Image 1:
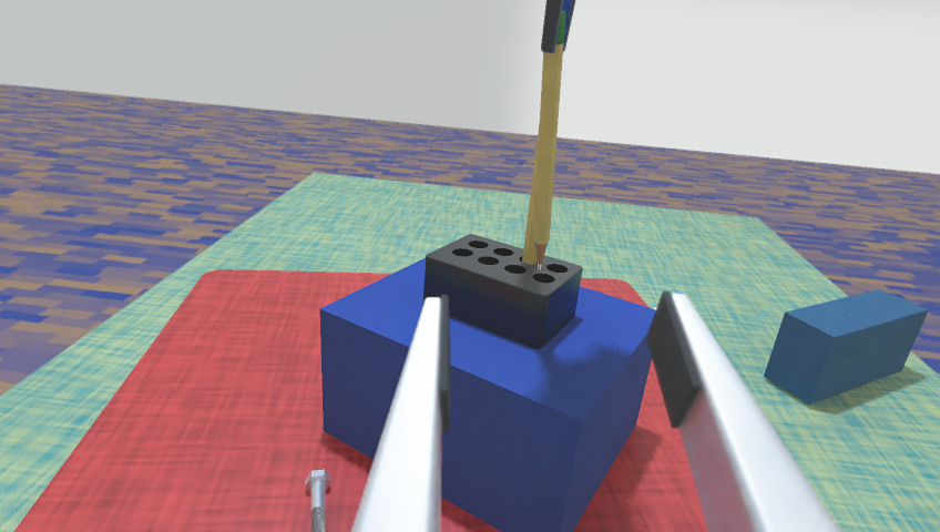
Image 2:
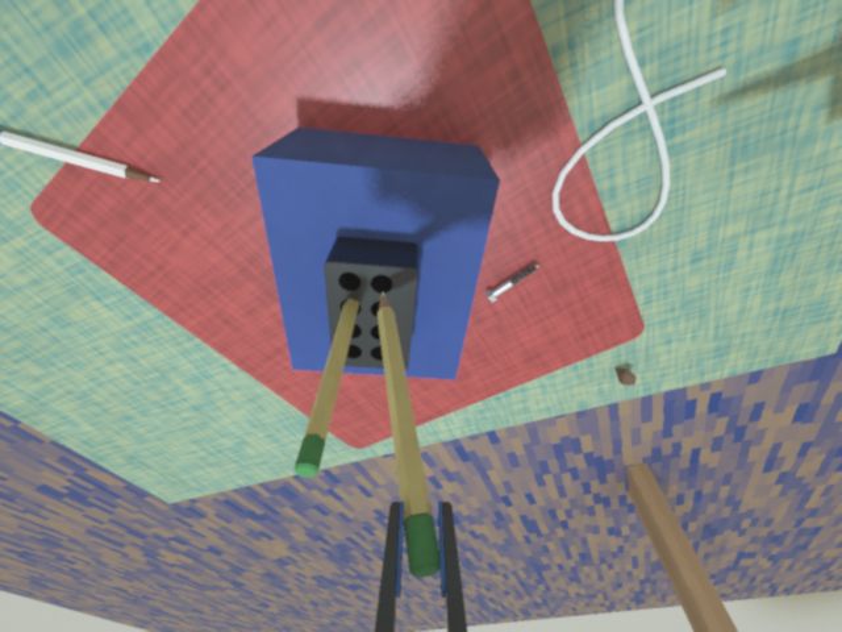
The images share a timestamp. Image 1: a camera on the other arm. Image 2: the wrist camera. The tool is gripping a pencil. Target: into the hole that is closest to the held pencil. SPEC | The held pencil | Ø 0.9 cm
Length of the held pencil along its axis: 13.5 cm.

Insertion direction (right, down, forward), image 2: [0.00, -0.61, 0.79]
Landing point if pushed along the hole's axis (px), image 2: [383, 288]
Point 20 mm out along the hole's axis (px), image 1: [548, 245]
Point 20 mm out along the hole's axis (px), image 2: [378, 304]
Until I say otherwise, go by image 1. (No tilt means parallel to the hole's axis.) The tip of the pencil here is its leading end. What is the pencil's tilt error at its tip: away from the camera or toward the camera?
The tip is off by 9° away from the camera.
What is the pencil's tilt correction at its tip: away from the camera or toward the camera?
The tip needs 9° toward the camera.
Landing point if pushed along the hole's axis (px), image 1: [538, 277]
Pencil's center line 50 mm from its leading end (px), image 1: [544, 189]
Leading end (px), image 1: [539, 270]
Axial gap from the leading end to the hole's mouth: 4.2 mm
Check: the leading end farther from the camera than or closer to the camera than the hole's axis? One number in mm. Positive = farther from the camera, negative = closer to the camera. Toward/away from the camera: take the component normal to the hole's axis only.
+0.3
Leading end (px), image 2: [382, 292]
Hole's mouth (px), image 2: [381, 284]
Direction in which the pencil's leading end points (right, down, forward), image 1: [0.01, 0.85, 0.53]
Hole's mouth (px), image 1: [543, 278]
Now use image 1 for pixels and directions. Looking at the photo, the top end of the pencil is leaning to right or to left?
left
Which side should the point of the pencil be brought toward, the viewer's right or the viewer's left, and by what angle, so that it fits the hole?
The viewer's left, 3°
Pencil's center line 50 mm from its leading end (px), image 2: [392, 353]
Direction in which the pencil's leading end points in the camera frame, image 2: [-0.17, -0.61, 0.78]
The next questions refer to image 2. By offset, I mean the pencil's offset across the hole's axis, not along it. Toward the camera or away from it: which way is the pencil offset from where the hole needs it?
Away
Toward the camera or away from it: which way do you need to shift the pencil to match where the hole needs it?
Toward
